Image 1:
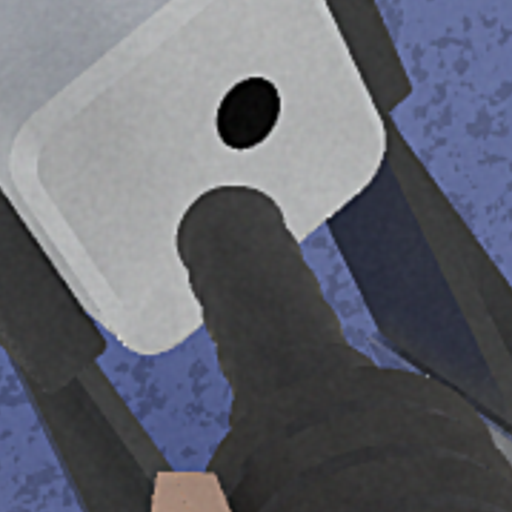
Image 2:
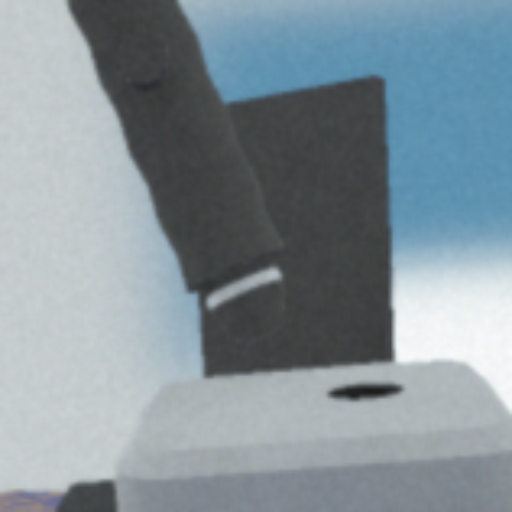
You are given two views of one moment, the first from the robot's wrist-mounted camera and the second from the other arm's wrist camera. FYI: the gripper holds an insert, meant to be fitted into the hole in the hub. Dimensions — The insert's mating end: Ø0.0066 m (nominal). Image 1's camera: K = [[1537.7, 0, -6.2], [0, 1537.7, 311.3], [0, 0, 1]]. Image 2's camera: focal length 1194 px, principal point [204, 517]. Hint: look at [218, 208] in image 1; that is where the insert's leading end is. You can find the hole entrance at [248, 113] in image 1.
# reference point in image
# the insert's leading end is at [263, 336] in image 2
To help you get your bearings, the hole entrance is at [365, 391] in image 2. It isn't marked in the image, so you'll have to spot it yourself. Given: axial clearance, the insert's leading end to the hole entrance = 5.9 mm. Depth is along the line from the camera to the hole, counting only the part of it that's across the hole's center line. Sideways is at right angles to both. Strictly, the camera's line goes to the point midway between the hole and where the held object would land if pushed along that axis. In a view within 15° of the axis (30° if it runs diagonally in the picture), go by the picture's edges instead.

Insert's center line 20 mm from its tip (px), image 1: [265, 312]
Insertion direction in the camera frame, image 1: [-0.42, -0.41, 0.81]
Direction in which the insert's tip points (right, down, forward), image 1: [-0.05, -0.46, 0.89]
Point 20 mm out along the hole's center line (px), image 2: [351, 155]
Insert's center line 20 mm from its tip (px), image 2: [172, 118]
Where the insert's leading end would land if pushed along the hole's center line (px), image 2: [268, 402]
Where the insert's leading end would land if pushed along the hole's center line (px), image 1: [183, 184]
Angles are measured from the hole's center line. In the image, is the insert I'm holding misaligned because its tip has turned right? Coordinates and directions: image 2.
Yes
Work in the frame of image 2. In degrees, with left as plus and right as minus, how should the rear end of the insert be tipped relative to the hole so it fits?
-19°
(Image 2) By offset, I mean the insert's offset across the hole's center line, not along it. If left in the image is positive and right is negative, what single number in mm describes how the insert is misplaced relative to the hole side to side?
+9 mm
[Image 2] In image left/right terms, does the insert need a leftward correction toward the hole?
No
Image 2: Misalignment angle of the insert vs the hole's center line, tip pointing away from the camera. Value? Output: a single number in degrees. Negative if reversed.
-12
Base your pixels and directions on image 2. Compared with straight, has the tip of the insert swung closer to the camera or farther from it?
closer
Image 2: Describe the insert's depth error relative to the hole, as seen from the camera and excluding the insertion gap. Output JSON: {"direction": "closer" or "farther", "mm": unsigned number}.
{"direction": "closer", "mm": 1}
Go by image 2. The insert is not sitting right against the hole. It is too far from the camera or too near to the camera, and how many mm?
Too near to the camera, by 1 mm.
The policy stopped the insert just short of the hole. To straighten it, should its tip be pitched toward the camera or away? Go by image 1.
Its tip should be pitched toward the camera.
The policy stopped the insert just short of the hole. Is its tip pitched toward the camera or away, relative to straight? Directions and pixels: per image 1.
Its tip is pitched away from the camera.
